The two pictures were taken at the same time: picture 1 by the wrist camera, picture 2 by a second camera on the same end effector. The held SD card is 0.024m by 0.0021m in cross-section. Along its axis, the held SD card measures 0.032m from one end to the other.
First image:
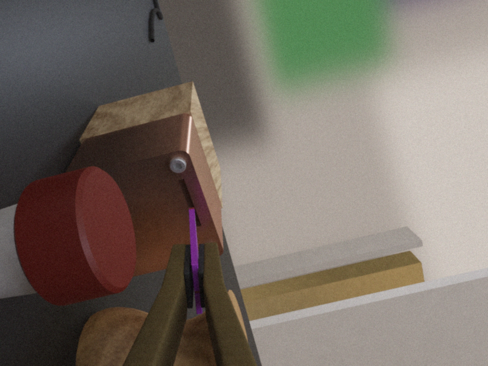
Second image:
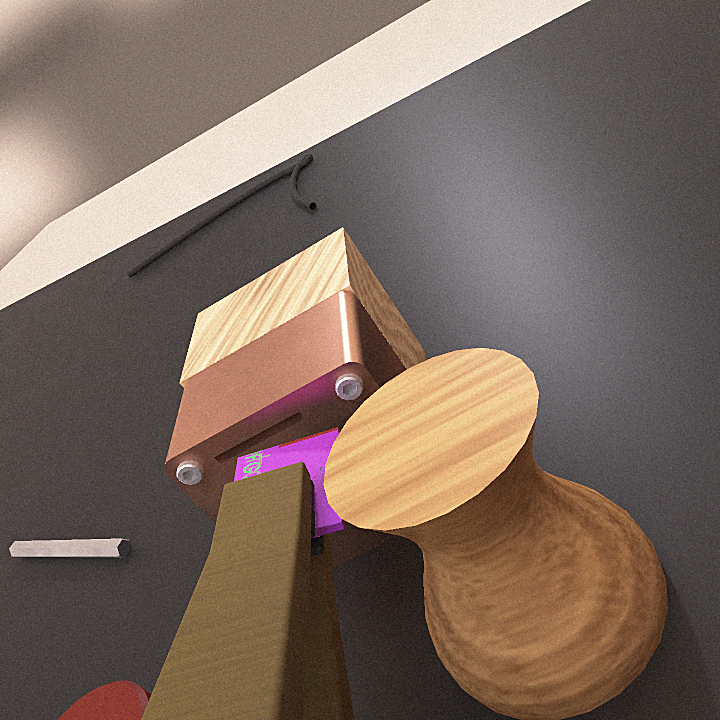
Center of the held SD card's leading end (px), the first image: [193, 231]
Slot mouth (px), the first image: [190, 203]
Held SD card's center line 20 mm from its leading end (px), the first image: [195, 265]
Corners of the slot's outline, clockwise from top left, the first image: [177, 180], [183, 178], [201, 225], [196, 226]
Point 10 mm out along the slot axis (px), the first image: [189, 218]
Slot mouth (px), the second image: [258, 438]
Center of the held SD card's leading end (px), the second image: [289, 445]
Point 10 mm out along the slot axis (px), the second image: [256, 465]
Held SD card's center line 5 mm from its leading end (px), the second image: [288, 458]
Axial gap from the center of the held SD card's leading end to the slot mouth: 8 mm
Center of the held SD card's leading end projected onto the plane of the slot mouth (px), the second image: [289, 425]
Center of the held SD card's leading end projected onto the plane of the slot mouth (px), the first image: [194, 219]
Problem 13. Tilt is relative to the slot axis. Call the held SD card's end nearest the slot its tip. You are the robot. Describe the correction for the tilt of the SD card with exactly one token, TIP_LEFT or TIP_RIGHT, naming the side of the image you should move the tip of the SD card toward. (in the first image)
TIP_RIGHT
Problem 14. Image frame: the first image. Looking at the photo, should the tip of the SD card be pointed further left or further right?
It should be pointed further right.
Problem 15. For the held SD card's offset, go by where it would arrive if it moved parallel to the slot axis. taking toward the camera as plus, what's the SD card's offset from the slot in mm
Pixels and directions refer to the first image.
-8 mm
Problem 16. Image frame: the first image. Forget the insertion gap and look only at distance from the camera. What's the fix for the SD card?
Move it toward the camera.
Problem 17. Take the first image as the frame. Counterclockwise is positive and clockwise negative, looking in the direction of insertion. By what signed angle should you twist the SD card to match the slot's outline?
+13°
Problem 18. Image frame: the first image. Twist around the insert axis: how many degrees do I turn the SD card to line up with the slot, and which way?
13°, counterclockwise
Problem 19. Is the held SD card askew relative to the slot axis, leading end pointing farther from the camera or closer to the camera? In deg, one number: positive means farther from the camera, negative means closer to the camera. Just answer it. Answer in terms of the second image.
3
